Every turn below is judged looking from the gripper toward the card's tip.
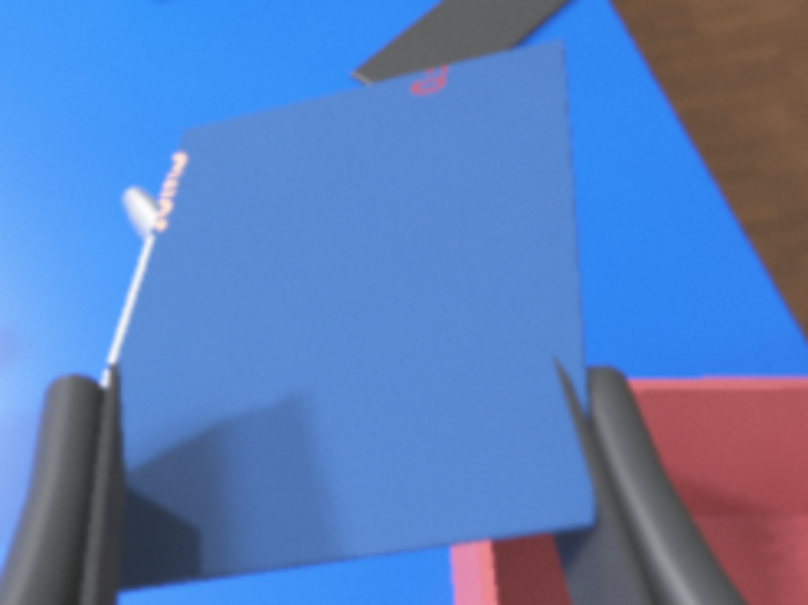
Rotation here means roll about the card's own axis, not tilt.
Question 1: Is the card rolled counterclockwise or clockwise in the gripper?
Counterclockwise
